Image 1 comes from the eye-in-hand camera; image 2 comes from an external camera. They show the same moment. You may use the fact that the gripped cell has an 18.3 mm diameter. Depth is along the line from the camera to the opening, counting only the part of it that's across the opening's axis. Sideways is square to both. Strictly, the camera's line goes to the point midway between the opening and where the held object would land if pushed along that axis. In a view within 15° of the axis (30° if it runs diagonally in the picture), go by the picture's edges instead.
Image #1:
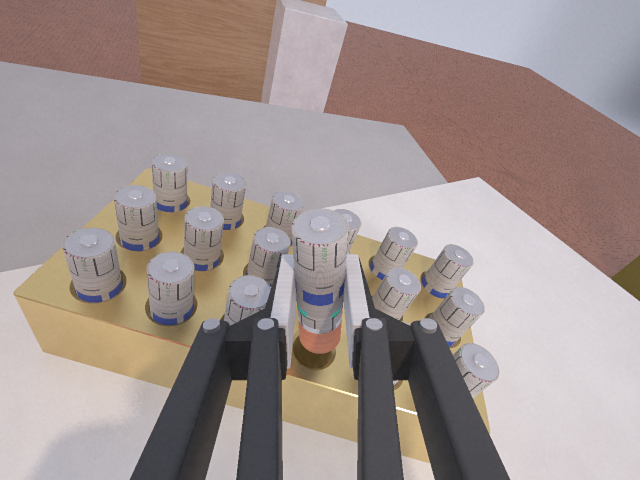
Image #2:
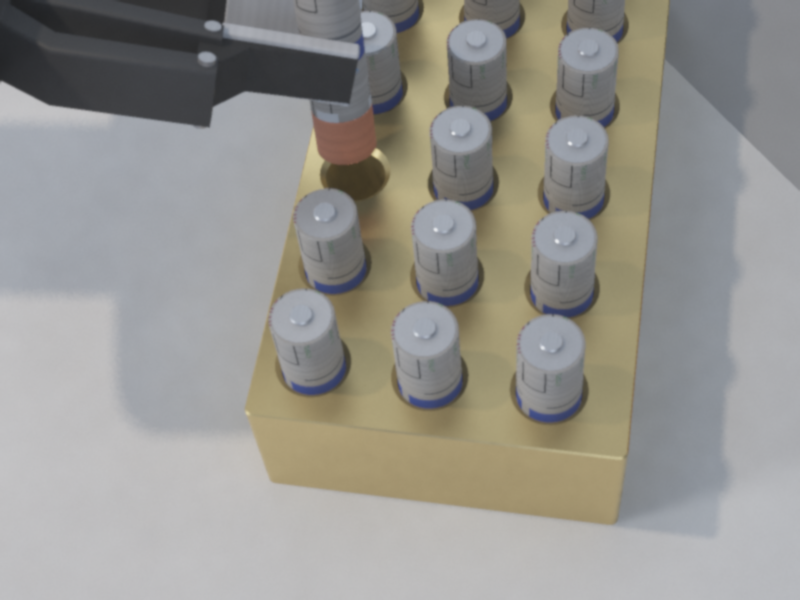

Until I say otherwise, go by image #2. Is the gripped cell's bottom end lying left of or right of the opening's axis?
Left
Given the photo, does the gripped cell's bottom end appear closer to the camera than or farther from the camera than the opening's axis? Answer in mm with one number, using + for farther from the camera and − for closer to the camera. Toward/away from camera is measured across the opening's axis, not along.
+0.4
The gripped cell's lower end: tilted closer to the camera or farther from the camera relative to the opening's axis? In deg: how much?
Closer, 15 deg
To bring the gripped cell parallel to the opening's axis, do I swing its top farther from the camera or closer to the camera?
Closer
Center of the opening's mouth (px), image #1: [313, 347]
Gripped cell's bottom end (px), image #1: [320, 335]
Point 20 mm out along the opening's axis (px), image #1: [324, 324]
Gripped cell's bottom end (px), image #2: [347, 146]
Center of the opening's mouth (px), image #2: [355, 172]
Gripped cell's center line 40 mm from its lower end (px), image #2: [331, 36]
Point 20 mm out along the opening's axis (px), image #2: [348, 133]
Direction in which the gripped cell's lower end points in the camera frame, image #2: [0.09, 0.72, 0.69]
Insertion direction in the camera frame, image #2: [0.07, 0.52, 0.85]
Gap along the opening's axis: 13.2 mm
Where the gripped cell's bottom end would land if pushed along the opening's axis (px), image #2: [351, 172]
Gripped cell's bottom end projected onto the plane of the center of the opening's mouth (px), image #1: [312, 350]
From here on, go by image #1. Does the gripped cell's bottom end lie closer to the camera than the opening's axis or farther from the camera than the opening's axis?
Closer
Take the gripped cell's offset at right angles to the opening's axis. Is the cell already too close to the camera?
Yes
